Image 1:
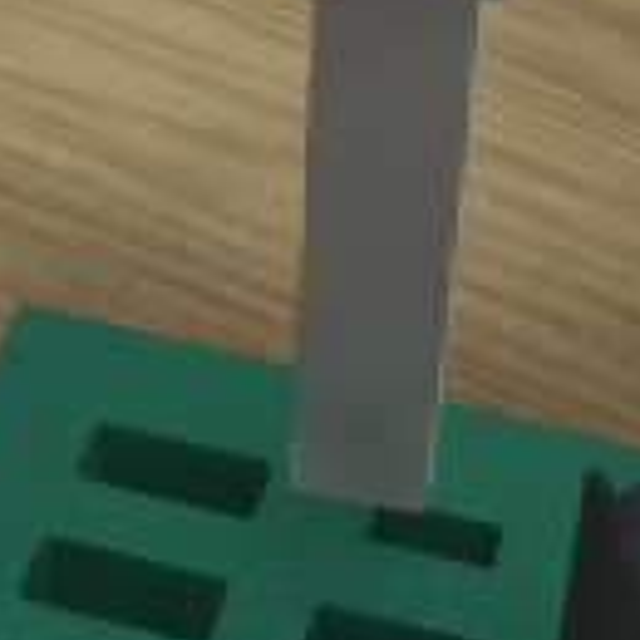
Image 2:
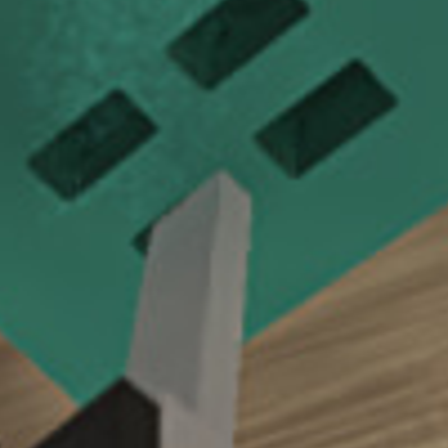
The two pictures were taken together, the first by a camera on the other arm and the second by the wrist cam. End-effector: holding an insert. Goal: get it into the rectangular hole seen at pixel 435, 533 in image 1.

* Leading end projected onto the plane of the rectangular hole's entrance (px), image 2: (207, 187)
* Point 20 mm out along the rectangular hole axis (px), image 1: (470, 377)
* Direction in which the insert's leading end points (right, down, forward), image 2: [0.13, -0.43, 0.89]
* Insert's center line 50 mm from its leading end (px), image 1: (398, 5)
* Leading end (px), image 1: (361, 486)
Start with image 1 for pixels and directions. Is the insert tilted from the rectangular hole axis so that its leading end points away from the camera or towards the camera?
Towards
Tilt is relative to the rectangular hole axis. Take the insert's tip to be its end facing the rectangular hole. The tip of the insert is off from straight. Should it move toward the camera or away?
away
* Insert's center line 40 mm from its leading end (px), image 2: (178, 394)
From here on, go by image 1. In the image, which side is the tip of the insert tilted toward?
Right
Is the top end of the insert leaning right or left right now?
Left
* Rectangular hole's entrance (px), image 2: (177, 230)
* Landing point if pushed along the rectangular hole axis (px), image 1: (353, 529)
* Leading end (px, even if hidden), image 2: (201, 210)
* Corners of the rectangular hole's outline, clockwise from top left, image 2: (127, 240), (196, 188), (228, 219), (158, 270)
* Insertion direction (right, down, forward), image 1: [-0.04, 0.71, 0.70]
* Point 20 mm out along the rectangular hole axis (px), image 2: (154, 314)
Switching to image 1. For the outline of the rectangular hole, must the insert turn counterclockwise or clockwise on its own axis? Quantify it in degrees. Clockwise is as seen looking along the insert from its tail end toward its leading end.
Clockwise, 0.8°
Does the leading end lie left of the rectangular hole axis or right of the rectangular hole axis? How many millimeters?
Left, 7.8 mm
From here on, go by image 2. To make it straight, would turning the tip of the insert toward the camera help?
Yes
